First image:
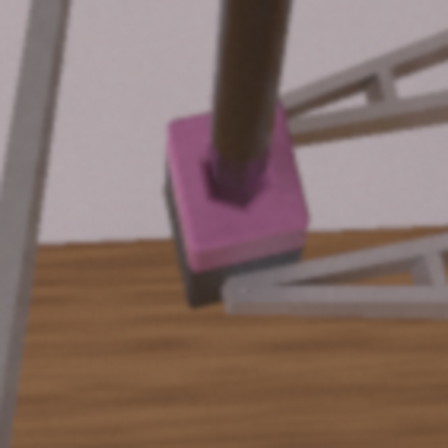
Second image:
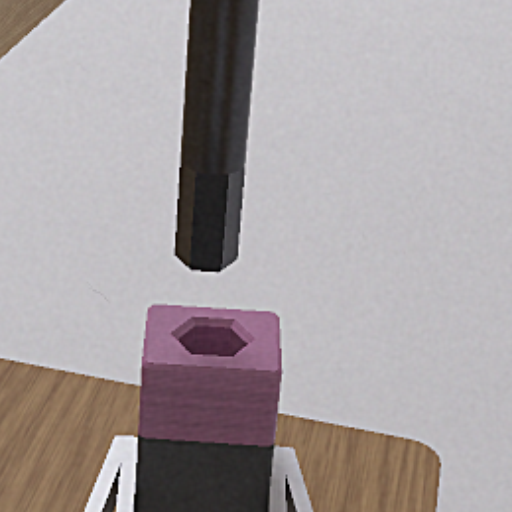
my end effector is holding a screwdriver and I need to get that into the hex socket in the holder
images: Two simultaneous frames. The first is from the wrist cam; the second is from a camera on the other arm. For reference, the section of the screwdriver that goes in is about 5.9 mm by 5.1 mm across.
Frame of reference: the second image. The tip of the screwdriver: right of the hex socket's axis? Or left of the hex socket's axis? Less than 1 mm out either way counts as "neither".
Left

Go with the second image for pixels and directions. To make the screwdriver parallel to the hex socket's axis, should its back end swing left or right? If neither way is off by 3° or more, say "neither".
neither

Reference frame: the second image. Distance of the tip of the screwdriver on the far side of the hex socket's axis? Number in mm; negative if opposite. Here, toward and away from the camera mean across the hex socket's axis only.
1

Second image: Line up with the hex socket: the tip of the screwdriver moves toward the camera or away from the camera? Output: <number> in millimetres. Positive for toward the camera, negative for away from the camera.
1

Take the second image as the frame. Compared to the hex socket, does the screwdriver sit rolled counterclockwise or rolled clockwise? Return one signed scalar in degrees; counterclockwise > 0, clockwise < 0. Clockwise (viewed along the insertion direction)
0

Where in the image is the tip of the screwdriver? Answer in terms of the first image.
(237, 162)

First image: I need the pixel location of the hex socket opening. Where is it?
(237, 171)

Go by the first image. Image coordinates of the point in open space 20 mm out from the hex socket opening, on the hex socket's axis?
(245, 108)

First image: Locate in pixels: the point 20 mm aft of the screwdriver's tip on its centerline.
(245, 96)

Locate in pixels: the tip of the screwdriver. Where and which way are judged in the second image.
(205, 260)

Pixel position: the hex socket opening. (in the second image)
(212, 336)

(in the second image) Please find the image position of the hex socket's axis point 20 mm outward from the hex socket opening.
(228, 140)

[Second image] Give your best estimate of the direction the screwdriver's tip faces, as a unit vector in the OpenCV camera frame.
[-0.05, 0.88, 0.47]

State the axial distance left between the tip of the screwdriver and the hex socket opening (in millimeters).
8

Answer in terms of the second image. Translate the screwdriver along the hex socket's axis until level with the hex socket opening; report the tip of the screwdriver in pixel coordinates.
(200, 332)

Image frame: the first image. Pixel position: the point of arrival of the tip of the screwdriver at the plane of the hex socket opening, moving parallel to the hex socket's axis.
(234, 185)
